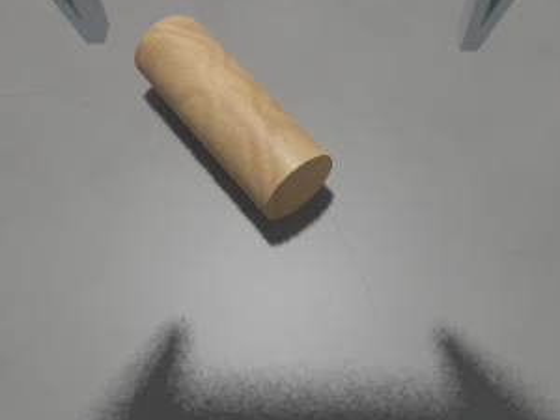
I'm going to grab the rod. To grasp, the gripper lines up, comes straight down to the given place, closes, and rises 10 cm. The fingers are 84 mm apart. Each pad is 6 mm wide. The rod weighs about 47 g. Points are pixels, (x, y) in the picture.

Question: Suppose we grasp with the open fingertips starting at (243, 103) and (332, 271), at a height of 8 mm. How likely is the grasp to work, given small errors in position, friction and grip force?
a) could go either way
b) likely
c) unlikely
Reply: c
